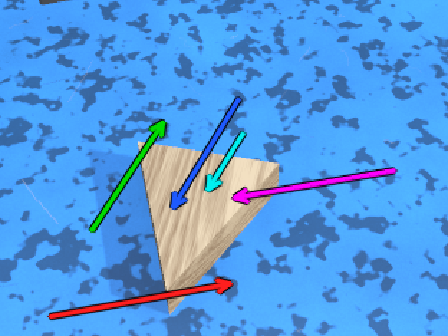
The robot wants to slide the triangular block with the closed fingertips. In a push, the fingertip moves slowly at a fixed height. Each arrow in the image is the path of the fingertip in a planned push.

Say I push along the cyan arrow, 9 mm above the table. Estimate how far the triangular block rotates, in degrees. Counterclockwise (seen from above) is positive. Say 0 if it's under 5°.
0
